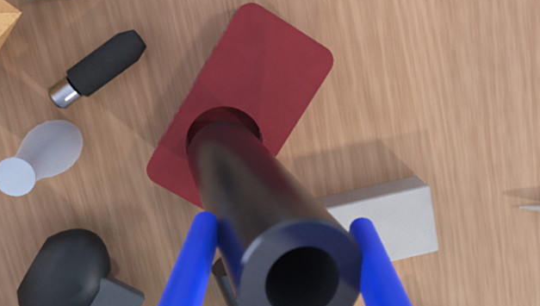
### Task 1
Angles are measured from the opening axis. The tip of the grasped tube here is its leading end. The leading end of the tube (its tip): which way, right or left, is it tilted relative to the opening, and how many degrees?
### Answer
Left, 9°
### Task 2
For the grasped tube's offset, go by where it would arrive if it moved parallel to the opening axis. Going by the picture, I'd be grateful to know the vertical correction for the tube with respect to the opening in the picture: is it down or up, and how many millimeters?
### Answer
Up, 2.9 mm
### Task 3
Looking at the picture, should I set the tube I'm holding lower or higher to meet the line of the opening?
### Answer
higher
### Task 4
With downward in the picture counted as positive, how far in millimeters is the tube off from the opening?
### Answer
+2.9 mm
